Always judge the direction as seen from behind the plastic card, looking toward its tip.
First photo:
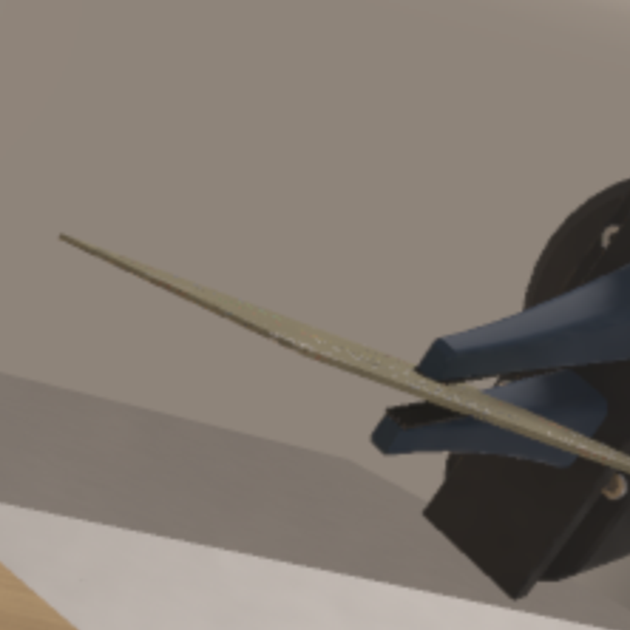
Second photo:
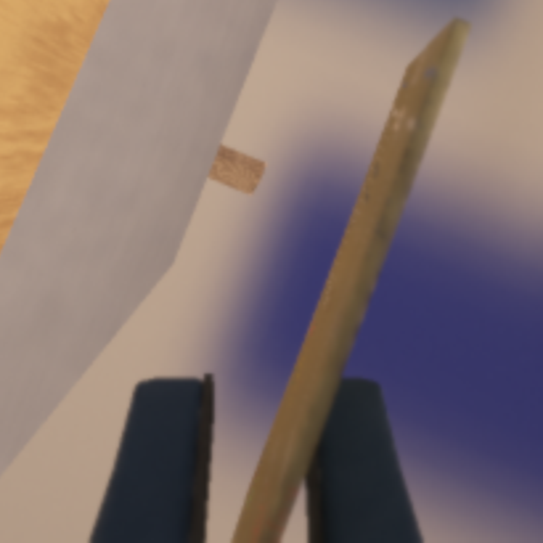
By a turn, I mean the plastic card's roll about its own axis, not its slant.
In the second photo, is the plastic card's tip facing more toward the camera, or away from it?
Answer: away
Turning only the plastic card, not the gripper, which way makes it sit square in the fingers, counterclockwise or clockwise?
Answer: counterclockwise
